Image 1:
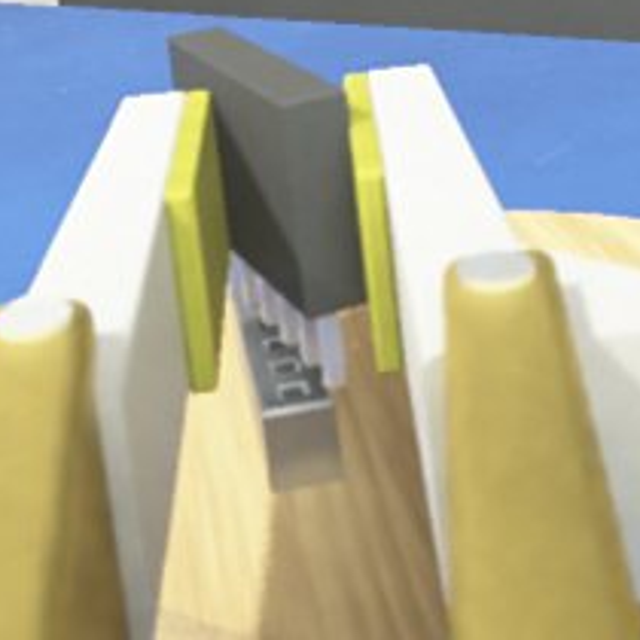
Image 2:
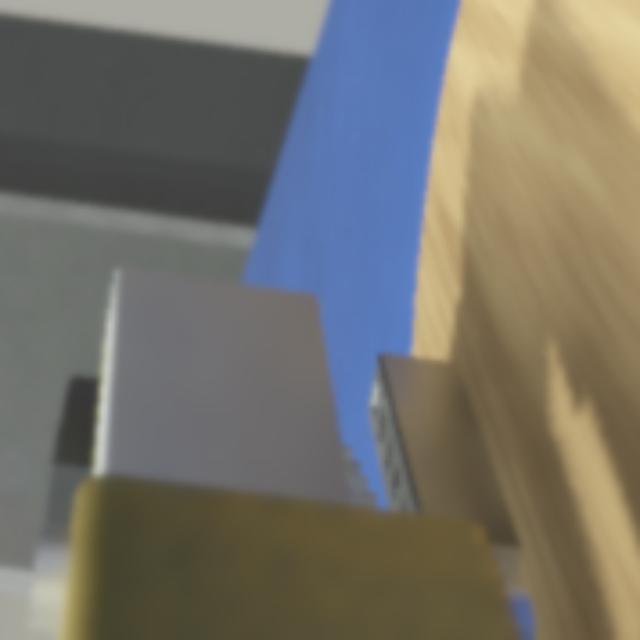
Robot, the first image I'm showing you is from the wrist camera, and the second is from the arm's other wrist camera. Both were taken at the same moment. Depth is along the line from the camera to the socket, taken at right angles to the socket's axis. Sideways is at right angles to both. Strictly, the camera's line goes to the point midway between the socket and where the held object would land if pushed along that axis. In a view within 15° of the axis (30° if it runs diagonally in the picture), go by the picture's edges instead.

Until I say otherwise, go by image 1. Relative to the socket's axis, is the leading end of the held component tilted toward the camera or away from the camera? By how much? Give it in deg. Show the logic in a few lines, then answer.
Leading end at [281, 331]
20 mm back along its center line: [256, 130]
If it were straight, that would be at [256, 130]
The difference has a component of 0.0 px away from the camera
At about 3.16 px/mm, that's 0.0 / 3.16 = 0.0 mm
Its back end leans asin(0.0 / 20) = 0° that way
Answer: 0 degrees
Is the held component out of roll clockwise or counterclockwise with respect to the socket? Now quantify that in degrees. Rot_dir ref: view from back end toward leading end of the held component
14 degrees counterclockwise
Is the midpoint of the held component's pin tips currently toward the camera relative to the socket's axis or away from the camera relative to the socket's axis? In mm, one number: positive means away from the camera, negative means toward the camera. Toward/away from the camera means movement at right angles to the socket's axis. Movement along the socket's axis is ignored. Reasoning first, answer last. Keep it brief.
Image 1: leading end at [281, 331], socket at [275, 331]
Image 2: leading end at [371, 495], socket at [391, 468]
Let g be the gap along the axis, d the offset away from image 1's camera, and s the offset to the right in image 1
s ≈ 0.7 mm
In image 1 it looks 0.0 mm out along the axis: 0.91 g + 0.41 d = 0.0
In image 2 it looks 2.4 mm across the axis (down is positive): -0.53 d - 0.85 s = 2.4
Solving: g = 2.5 mm, d = -5.7 mm
Answer: -5.7
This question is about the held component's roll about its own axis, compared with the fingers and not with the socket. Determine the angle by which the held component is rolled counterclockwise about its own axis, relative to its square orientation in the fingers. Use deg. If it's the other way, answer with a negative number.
22
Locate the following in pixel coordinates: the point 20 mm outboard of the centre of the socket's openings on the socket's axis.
[250, 139]
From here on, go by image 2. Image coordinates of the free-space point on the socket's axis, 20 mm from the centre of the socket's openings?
[166, 436]
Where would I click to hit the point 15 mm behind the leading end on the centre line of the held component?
[195, 470]
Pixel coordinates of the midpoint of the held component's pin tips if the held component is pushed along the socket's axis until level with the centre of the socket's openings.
[400, 499]
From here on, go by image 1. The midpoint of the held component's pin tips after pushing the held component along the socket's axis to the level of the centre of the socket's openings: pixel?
[284, 355]
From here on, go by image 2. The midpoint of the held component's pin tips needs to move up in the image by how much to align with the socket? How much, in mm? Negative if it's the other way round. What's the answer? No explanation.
2.4
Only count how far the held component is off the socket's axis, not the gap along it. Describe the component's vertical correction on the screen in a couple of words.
Move it up
